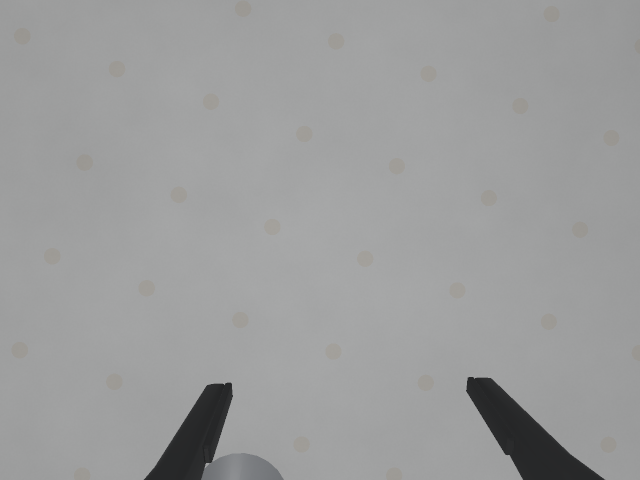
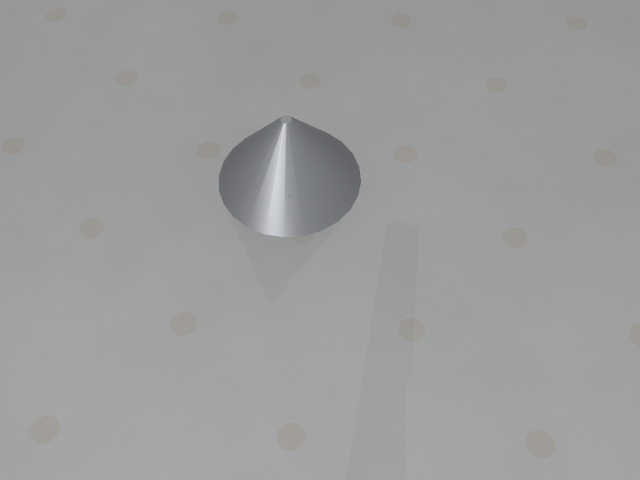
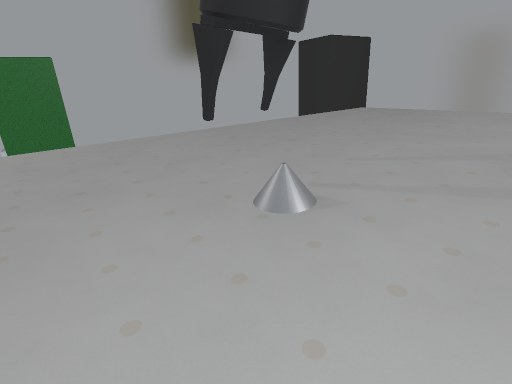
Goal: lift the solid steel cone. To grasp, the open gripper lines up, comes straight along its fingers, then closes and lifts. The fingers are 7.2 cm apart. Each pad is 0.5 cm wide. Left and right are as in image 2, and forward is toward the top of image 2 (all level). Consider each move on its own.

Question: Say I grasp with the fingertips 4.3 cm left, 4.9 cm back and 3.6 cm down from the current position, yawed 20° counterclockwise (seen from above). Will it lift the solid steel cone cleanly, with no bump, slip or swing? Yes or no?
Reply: No

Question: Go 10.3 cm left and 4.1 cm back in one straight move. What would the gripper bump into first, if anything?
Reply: Nothing

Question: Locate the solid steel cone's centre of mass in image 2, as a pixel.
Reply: [288, 163]

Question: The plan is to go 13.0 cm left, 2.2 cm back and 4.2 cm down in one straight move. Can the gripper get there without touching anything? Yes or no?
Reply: No

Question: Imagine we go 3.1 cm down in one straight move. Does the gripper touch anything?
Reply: No.
